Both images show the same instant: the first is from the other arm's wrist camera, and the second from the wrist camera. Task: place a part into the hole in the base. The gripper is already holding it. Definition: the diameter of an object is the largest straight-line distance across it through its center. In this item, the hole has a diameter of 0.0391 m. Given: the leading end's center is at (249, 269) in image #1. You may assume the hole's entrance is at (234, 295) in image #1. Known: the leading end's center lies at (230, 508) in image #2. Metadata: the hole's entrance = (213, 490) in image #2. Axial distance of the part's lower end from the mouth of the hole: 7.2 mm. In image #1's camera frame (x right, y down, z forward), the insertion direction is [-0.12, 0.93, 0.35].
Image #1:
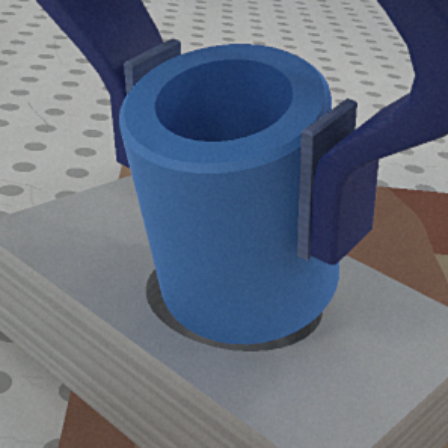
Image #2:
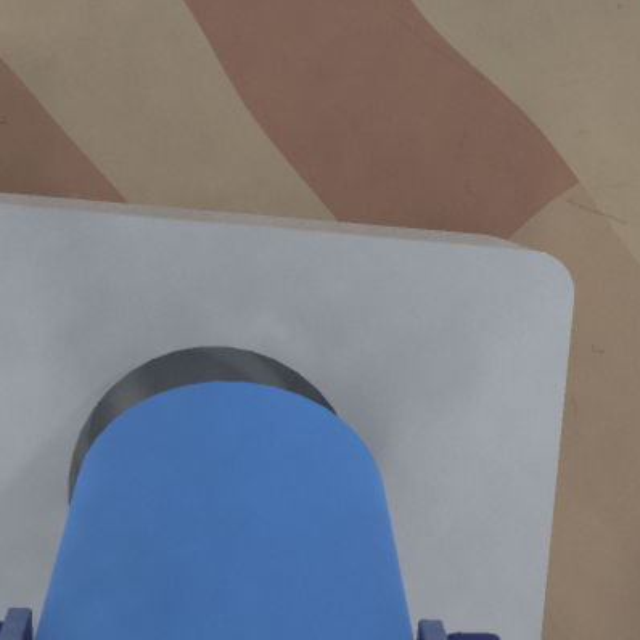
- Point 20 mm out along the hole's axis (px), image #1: (246, 214)
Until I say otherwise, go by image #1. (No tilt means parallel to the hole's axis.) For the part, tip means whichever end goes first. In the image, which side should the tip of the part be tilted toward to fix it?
Left
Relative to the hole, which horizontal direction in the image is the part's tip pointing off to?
Right
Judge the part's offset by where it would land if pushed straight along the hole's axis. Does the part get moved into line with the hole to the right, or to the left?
left
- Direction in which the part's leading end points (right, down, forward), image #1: [0.11, 0.79, 0.60]
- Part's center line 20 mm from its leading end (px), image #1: (239, 201)
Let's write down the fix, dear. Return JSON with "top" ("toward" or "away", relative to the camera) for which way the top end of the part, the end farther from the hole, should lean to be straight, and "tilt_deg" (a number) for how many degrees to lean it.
{"top": "away", "tilt_deg": 18.0}
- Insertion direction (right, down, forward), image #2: [0.01, -0.03, 1.00]
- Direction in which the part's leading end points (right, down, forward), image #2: [0.02, -0.39, 0.92]
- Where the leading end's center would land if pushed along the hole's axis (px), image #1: (244, 298)
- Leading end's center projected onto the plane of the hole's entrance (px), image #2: (230, 485)
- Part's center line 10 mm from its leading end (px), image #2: (227, 574)
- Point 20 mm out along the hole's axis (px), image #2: (208, 564)
